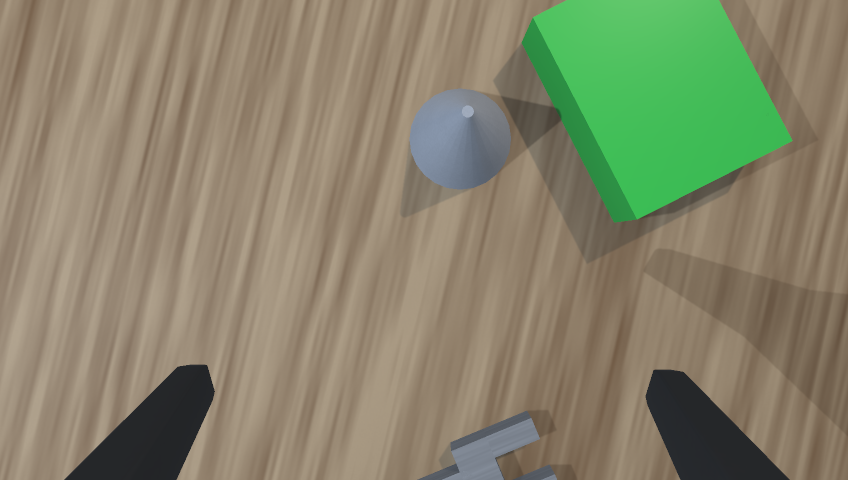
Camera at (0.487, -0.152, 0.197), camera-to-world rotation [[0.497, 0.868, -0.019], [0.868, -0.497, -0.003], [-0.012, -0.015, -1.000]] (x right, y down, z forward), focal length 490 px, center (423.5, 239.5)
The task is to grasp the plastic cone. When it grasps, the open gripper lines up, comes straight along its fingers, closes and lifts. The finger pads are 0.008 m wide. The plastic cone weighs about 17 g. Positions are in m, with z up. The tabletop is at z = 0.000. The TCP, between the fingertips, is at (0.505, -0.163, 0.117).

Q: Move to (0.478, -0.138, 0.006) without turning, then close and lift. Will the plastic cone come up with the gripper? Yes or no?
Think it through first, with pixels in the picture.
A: Open fingertips: (360, 209) and (542, 211)
Their height above the table: 0.006 m
Way in: clear.
Between the pads: nothing. They close 0.015 m to the side of it.
Answer: No

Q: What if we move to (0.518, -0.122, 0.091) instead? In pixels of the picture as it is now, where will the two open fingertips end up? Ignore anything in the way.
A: (457, 302) and (792, 305)
